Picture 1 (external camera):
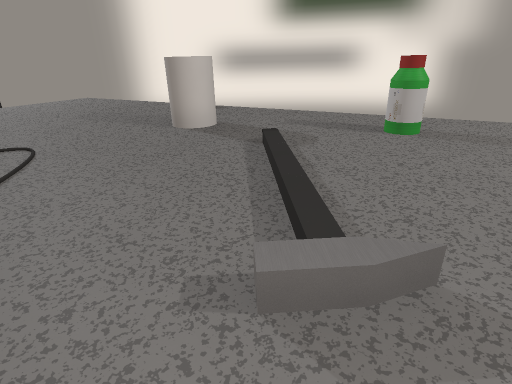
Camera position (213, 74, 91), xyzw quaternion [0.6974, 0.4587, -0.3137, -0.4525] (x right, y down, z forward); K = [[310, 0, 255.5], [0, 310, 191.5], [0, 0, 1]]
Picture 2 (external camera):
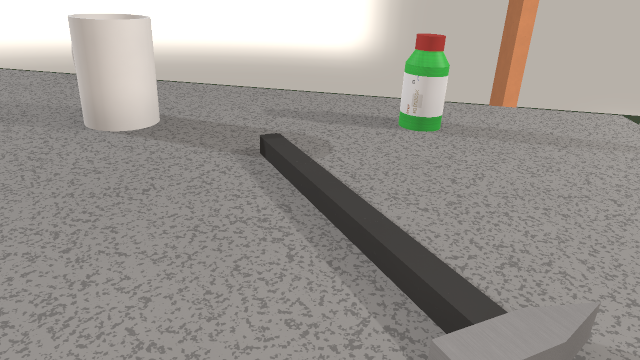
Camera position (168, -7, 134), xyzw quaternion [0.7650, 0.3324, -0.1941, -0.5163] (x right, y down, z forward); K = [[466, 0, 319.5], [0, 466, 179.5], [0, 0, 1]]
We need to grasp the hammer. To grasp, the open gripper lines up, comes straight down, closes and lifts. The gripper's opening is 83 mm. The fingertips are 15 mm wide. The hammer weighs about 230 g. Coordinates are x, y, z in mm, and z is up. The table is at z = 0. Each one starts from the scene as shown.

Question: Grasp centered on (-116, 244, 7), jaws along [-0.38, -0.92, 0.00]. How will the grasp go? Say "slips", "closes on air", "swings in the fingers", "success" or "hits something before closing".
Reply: swings in the fingers

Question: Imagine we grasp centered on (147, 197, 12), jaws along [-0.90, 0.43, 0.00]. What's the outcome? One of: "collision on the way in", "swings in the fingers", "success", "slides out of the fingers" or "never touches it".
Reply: never touches it

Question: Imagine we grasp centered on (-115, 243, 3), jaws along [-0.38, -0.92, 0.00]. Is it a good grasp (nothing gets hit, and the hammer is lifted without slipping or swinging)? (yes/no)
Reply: no

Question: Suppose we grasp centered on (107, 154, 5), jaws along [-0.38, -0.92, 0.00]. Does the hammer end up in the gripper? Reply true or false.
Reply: true

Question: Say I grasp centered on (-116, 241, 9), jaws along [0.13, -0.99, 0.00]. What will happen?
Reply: It swings in the fingers, since they grip too far from its center of mass.

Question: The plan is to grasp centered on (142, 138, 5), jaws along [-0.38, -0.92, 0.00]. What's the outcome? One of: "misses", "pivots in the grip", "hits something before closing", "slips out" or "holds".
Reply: slips out

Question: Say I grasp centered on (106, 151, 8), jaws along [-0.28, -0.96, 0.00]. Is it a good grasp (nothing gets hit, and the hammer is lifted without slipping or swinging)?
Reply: Yes.

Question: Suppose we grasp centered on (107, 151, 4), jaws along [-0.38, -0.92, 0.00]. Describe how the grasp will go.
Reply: It's held firmly, and lifts cleanly.

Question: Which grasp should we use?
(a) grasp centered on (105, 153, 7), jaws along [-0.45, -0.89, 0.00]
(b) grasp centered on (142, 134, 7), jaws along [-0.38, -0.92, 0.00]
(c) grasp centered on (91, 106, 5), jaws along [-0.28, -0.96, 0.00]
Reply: (a)
